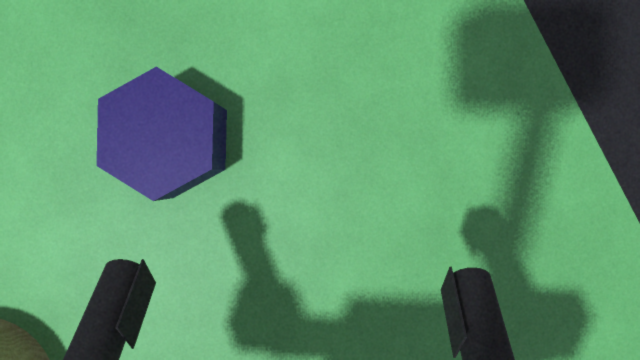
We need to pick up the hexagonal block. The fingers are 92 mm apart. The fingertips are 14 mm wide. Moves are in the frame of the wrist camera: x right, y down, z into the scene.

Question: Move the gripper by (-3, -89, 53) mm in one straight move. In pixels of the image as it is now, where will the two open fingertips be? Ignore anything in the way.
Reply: (192, 42) and (402, 44)

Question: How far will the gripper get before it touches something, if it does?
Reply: About 64 mm

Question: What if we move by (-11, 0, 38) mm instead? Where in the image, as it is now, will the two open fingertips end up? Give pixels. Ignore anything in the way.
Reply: (161, 251) and (389, 256)

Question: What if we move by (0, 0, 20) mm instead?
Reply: (172, 259) and (428, 265)
